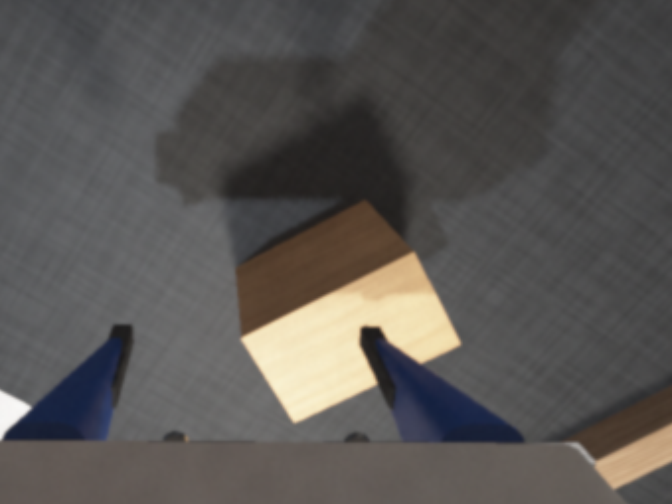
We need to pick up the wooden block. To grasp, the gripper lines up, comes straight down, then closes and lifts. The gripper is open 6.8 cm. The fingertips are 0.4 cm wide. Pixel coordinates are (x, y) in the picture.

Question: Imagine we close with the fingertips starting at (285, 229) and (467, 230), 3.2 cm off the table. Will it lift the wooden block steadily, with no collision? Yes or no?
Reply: No
